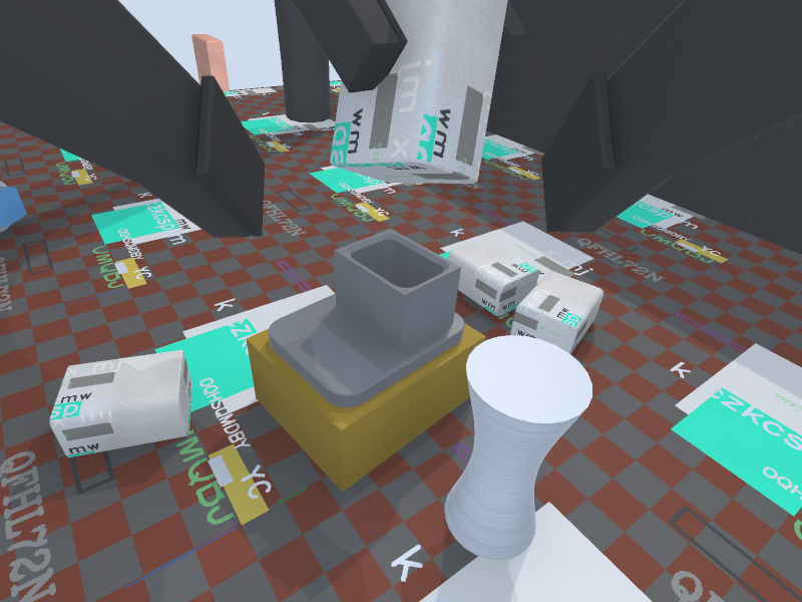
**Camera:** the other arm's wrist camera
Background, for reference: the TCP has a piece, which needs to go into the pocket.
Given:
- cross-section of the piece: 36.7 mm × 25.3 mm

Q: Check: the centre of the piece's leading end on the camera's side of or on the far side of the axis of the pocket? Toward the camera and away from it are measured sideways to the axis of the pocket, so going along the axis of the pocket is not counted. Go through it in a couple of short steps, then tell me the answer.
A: Lower end at [401, 173], pocket at [396, 258]
Gap along the axis ≈ 61.5 mm
Pushed straight in, it lands at [391, 345]
Its miss has a component of 86.0 px towards the camera
Scale that way ≈ 1.45 px/mm
Offset = 86.0 / 1.45 = 59.3 mm
So: Camera's side
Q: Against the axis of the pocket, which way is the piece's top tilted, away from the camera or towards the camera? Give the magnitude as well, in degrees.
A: Away, 30 degrees
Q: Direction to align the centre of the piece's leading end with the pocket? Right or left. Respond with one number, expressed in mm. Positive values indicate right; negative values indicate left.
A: 0.1
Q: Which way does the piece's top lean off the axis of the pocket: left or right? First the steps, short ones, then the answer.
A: Lower end at [401, 173]
30 mm back along its center line: [418, 60]
If it were straight, that would be at [408, 52]
The difference has a component of 11.6 px right
At about 3.95 px/mm, that's 11.6 / 3.95 = 2.9 mm
Its top leans asin(2.9 / 30) = 6° that way, so its lower end points left
So: Right
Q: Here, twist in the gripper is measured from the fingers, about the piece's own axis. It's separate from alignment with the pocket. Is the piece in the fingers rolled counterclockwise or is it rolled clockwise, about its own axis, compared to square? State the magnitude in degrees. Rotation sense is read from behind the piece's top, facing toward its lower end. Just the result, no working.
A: Counterclockwise, 7 degrees
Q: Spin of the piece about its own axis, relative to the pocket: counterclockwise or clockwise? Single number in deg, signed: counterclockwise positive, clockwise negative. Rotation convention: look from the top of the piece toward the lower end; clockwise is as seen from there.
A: -1
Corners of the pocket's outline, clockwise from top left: [346, 250], [390, 233], [448, 266], [404, 287]
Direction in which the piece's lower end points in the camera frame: [-0.15, 0.98, 0.09]
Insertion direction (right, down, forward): [-0.05, 0.81, 0.58]
